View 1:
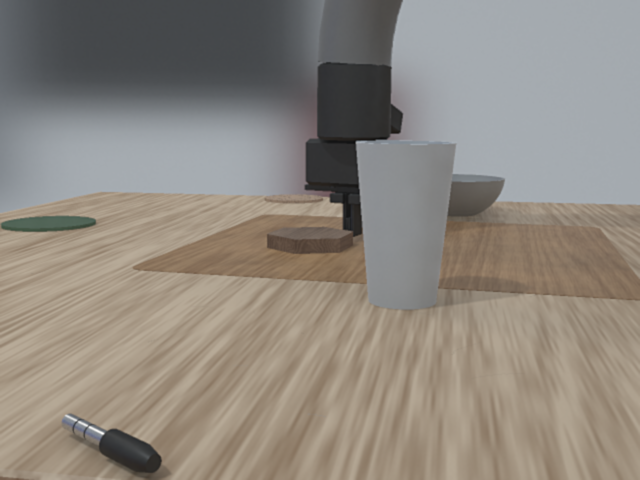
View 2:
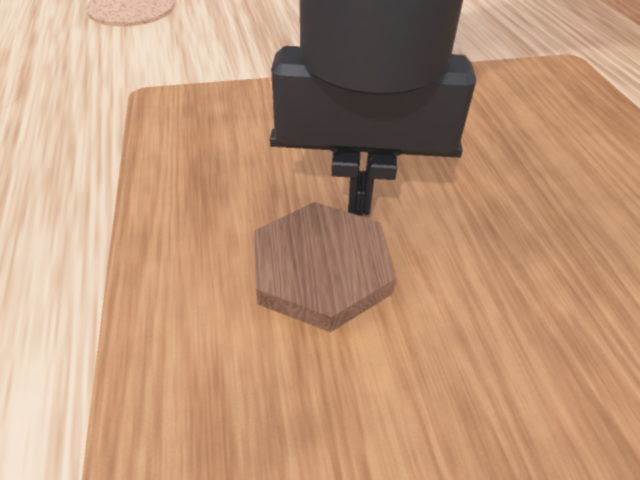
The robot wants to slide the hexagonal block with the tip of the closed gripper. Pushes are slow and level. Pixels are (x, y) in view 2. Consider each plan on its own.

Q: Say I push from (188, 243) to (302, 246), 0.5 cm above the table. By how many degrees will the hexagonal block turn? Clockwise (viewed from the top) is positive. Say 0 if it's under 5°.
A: 16

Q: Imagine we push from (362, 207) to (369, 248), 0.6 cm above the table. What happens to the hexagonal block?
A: It slides, and turns clockwise by about 25° (seen from above).

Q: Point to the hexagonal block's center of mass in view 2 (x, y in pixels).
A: (321, 261)

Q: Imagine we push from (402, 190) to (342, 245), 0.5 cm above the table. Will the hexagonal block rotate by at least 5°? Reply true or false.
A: false

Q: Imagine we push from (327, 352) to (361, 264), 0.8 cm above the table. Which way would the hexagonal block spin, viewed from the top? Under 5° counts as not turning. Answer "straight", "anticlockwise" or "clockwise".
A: anticlockwise

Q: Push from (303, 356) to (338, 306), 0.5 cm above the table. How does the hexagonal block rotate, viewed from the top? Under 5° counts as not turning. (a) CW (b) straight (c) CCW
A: c

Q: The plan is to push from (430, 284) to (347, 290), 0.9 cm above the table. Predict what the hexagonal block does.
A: It slides, and turns clockwise by about 20° (seen from above).

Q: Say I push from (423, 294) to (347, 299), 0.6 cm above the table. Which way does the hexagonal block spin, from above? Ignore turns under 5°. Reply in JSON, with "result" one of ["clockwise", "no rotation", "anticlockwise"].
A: {"result": "clockwise"}

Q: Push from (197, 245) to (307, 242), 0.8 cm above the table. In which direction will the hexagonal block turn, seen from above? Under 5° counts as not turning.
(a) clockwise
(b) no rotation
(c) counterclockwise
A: a

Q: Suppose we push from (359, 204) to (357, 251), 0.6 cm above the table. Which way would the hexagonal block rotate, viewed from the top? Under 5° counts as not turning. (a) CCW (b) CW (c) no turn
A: b
